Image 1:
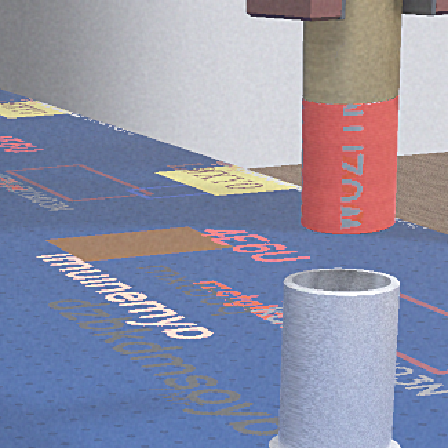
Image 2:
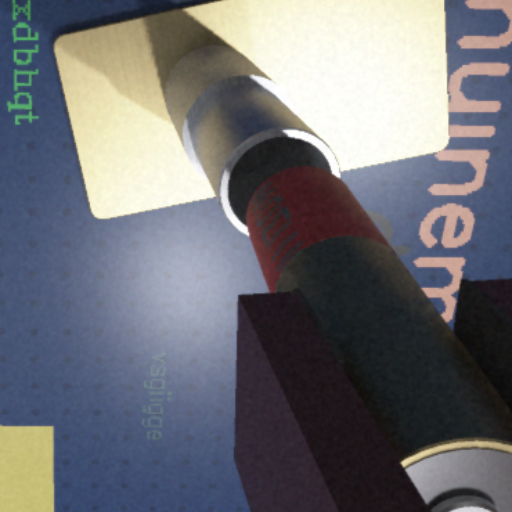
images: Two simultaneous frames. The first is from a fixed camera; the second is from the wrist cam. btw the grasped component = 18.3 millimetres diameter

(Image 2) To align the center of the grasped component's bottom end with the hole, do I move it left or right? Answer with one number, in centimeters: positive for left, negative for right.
0.04
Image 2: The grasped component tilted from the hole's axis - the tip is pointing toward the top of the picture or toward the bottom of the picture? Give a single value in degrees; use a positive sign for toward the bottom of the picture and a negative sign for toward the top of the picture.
-2.5
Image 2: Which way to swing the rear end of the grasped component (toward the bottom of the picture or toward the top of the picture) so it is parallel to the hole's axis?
Up
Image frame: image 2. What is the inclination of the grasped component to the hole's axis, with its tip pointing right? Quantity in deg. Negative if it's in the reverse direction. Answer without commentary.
2.7
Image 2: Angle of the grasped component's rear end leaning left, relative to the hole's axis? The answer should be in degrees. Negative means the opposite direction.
2.7
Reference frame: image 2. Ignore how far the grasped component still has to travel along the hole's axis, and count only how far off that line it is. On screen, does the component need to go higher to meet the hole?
Yes
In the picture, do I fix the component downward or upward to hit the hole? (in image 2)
Fix it upward in the picture.
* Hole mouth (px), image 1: (341, 280)
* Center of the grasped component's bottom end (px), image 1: (347, 223)
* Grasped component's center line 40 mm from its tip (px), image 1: (352, 21)
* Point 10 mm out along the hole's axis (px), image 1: (343, 231)
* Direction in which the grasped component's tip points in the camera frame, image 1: [0.07, 0.93, 0.35]
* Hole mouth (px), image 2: (280, 187)
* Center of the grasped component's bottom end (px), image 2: (299, 215)
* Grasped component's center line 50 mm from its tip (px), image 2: (401, 409)
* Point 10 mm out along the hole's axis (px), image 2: (294, 207)
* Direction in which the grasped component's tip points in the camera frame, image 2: [0.04, -0.41, 0.91]
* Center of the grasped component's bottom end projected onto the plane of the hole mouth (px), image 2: (281, 190)
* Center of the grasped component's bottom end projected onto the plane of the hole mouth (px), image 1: (345, 280)
